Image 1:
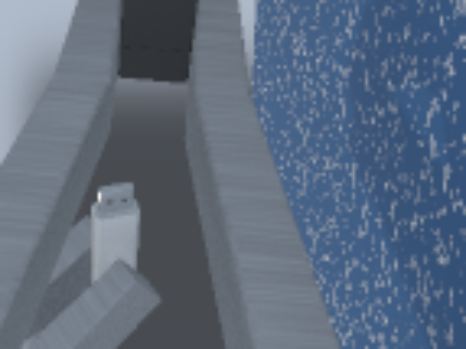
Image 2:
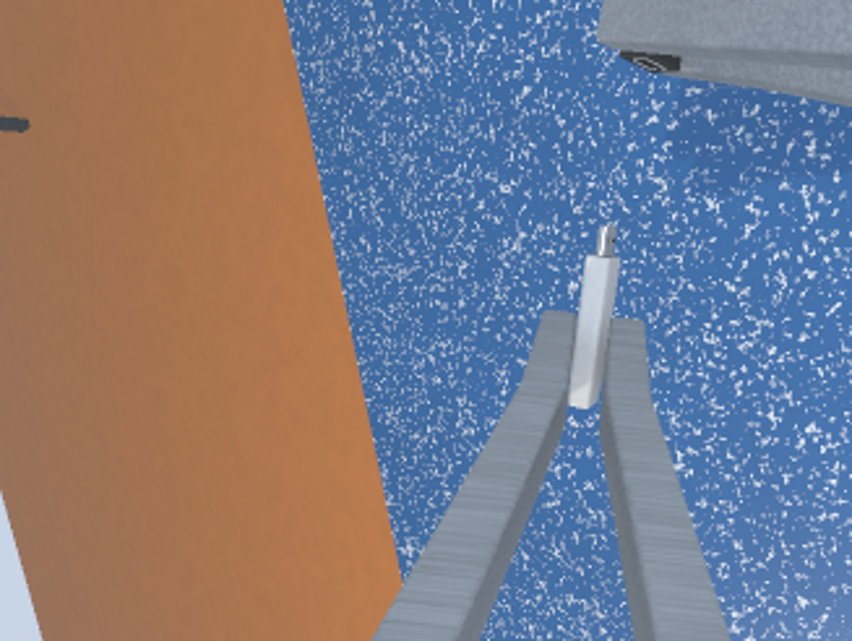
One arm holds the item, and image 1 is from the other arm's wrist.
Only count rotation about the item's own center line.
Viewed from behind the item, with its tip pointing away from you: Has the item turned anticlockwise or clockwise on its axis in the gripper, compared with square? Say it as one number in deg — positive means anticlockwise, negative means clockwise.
17
